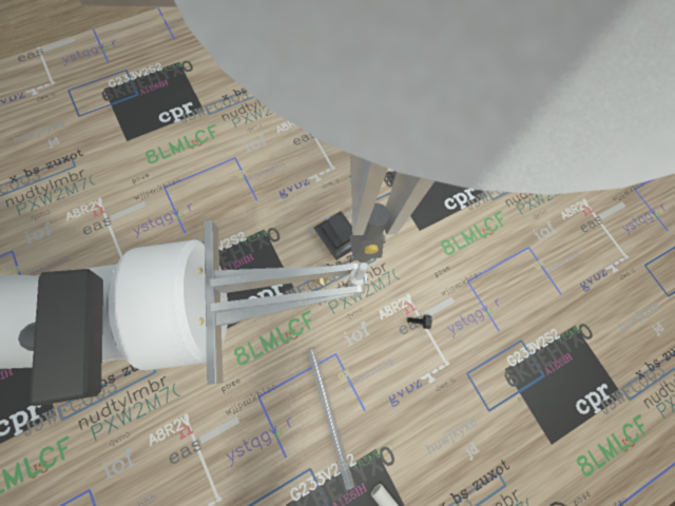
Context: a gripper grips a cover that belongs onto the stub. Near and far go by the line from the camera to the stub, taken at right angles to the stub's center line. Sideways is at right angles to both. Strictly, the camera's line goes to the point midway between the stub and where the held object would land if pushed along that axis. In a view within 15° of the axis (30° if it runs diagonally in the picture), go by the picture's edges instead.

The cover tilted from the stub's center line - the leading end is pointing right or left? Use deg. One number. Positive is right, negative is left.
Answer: 1
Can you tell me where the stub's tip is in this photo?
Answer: [363, 266]
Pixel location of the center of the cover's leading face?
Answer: [363, 254]
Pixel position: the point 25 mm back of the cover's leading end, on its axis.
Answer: [369, 238]
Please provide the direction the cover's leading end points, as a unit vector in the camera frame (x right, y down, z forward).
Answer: [-0.03, 0.30, 0.95]
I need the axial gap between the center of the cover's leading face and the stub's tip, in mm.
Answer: 25.3 mm
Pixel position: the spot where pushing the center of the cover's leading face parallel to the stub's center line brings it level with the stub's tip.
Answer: [357, 266]
